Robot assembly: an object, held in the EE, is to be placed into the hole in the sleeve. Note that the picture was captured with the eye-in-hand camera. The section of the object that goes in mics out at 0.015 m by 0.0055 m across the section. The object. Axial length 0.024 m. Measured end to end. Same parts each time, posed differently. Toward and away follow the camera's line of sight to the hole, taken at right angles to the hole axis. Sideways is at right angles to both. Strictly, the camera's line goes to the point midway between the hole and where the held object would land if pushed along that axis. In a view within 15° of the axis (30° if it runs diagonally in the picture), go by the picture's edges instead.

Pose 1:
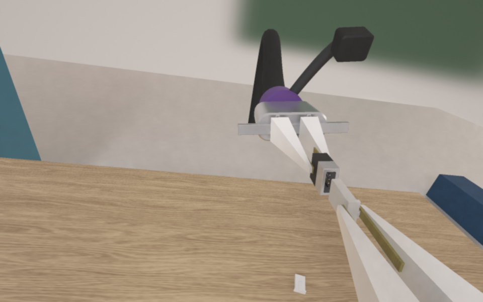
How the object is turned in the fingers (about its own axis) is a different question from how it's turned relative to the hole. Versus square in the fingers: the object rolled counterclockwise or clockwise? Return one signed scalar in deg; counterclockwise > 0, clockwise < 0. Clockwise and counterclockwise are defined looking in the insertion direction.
0
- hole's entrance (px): (329, 182)
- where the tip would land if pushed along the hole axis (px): (329, 182)
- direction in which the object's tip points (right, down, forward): [-0.02, -0.41, 0.91]

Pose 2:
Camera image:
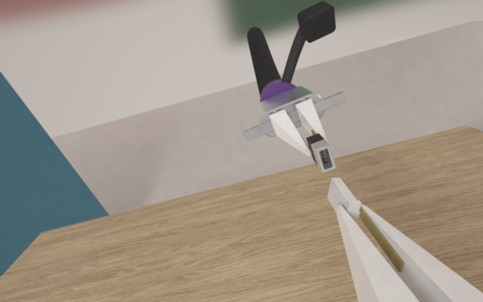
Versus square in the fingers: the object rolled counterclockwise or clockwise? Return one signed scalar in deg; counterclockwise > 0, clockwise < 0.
-1
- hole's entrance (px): (325, 159)
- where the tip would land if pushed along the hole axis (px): (319, 167)
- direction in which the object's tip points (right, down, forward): [-0.04, -0.45, 0.89]
